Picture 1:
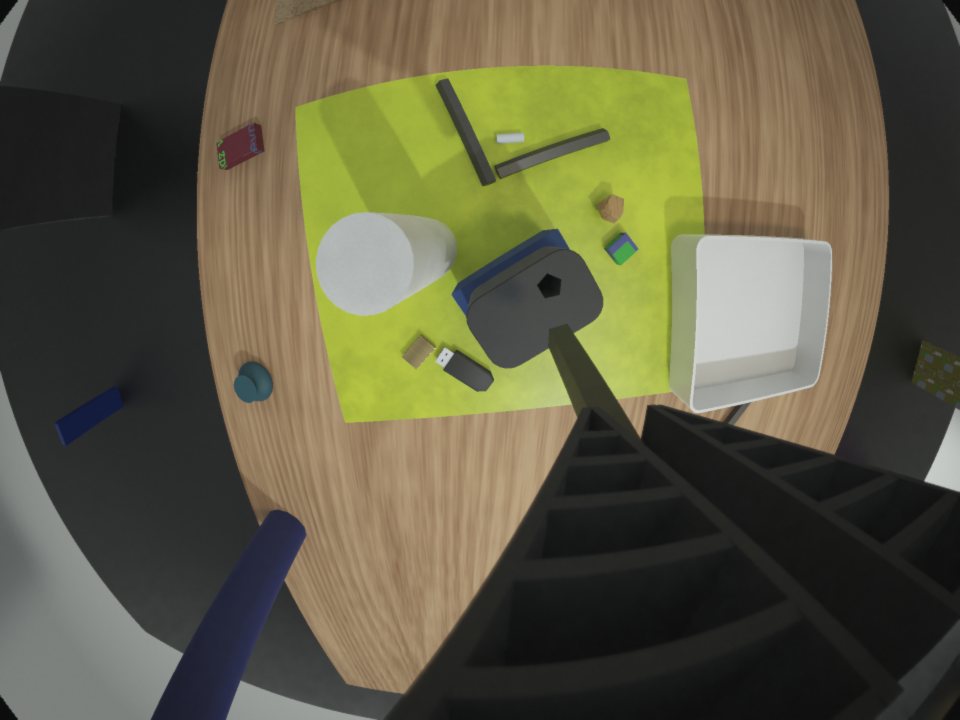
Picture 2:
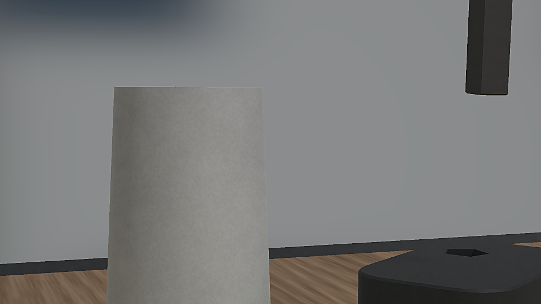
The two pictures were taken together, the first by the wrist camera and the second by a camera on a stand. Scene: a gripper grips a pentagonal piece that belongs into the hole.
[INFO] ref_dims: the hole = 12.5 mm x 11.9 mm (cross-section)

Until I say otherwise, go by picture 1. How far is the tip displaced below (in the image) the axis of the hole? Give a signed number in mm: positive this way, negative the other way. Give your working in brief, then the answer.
Tip at (561, 337), hole at (550, 286)
Gap along the axis ≈ 44.5 mm
Pushed straight in, it lands at (542, 313)
Its miss has a component of 27.2 px toward the bottom of the picture
Scale that way ≈ 2.01 px/mm
Offset = 27.2 / 2.01 = 13.5 mm
Answer: 13.5
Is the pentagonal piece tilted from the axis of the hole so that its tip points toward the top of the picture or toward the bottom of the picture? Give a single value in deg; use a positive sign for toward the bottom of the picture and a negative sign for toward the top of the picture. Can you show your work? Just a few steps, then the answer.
Tip at (561, 337)
30 mm back along its center line: (578, 370)
If it were straight, that would be at (581, 364)
The difference has a component of 5.6 px toward the bottom of the picture
At about 3.13 px/mm, that's 5.6 / 3.13 = 1.8 mm
Its rear end leans asin(1.8 / 30) = 3° that way, so its tip points toward the top of the picture
Answer: -3
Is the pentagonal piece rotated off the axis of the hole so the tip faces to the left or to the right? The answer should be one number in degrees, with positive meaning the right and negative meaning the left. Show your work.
Tip at (561, 337)
30 mm back along its center line: (578, 370)
If it were straight, that would be at (581, 364)
The difference has a component of 1.5 px to the left
At about 3.17 px/mm, that's 1.5 / 3.17 = 0.5 mm
Its rear end leans asin(0.5 / 30) = 1° that way, so its tip points to the right
Answer: 1
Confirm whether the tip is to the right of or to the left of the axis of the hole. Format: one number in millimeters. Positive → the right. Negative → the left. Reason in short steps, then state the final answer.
Tip at (561, 337), hole at (550, 286)
Gap along the axis ≈ 44.5 mm
Pushed straight in, it lands at (542, 313)
Its miss has a component of 6.2 px to the left
Scale that way ≈ 2.0 px/mm
Offset = 6.2 / 2.0 = 3.1 mm
Answer: -3.1
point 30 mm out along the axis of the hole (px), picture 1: (563, 296)
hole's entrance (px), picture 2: (465, 252)
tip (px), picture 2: (488, 94)
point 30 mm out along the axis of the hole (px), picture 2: (467, 145)
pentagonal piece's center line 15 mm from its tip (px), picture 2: (491, 36)
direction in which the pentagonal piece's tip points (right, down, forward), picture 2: [-0.01, 0.99, 0.13]
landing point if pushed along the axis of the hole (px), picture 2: (484, 261)
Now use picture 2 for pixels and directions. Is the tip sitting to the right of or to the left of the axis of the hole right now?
right
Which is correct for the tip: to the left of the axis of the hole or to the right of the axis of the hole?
right
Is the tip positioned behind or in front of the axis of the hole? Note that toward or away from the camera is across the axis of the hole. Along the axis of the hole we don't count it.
in front
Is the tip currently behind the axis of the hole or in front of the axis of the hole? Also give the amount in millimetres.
in front, 12.9 mm
